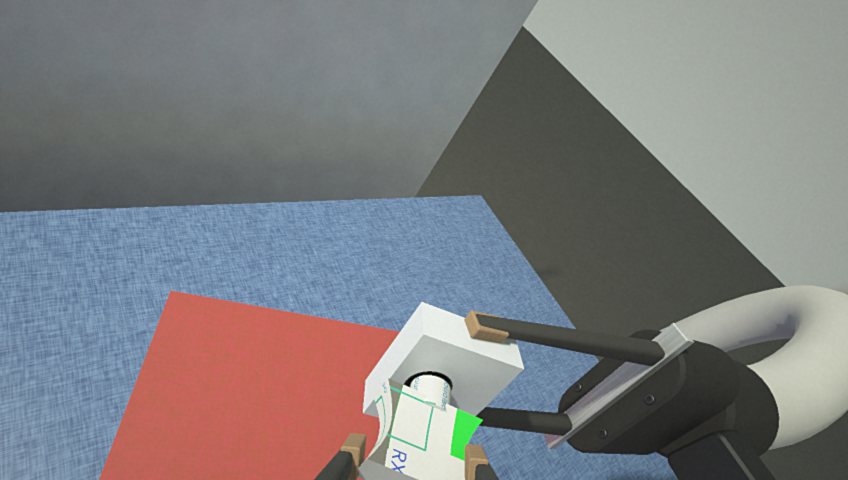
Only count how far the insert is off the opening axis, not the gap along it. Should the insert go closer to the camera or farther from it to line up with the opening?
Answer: Farther
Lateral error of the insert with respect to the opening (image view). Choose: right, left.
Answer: Right
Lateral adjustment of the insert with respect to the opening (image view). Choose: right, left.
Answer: Left
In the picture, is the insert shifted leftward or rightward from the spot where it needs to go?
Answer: It's shifted rightward.
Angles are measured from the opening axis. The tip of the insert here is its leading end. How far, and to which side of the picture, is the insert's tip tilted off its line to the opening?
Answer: 11° to the right
